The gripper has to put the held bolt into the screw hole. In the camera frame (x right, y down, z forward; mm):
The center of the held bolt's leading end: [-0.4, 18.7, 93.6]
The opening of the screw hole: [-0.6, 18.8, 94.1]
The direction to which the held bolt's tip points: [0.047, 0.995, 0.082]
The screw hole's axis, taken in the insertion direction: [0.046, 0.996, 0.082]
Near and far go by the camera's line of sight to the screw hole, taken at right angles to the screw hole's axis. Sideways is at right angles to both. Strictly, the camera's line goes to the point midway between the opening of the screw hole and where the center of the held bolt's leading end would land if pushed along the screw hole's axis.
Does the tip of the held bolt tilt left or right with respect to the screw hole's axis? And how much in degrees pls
0°

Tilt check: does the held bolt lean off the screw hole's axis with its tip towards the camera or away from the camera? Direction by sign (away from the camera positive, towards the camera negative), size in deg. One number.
0

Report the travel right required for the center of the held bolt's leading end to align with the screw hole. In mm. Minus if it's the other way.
-0.2
